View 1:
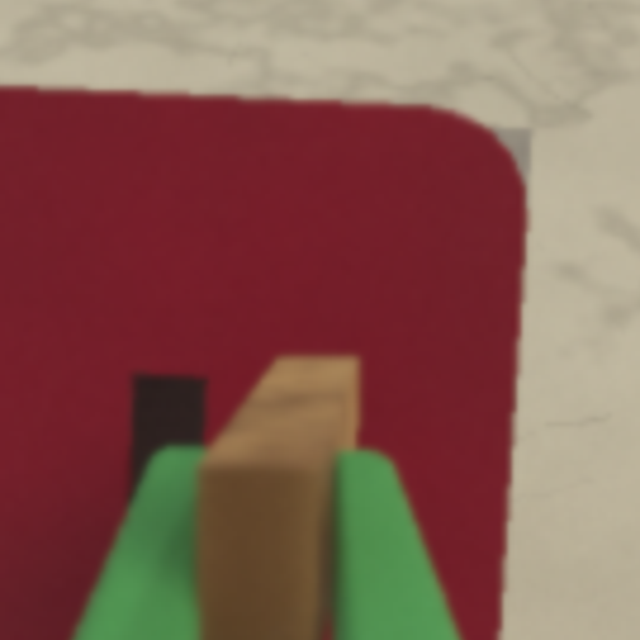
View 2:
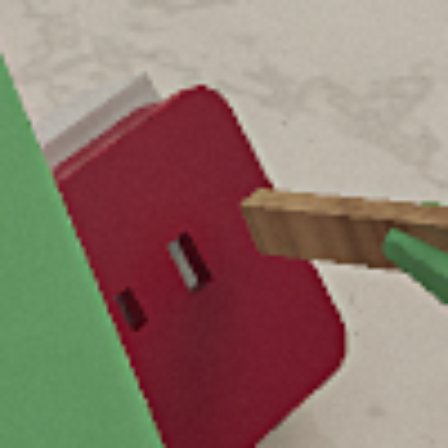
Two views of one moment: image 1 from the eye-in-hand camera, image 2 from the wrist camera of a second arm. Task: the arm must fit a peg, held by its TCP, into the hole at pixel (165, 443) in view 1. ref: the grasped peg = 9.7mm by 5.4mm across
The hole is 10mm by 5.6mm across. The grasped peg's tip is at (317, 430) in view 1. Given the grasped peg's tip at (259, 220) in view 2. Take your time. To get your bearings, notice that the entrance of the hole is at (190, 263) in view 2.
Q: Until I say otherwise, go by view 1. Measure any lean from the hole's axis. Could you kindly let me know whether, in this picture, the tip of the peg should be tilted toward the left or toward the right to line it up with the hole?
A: The tip should be tilted toward the left.
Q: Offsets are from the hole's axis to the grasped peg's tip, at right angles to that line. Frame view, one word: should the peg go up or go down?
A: down
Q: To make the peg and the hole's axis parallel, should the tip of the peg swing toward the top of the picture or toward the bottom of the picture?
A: Down
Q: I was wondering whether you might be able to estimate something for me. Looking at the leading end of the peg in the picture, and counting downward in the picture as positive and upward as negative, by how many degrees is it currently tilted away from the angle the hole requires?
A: -10°
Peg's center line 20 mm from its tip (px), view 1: (295, 481)
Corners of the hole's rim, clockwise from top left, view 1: (131, 372), (207, 376), (200, 513), (124, 509)
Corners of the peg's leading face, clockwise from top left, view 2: (239, 204), (260, 188), (279, 236), (259, 253)
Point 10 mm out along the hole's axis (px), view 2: (230, 257)
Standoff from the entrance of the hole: 9 mm
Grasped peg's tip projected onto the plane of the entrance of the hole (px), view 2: (225, 226)
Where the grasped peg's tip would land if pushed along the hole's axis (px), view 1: (313, 433)
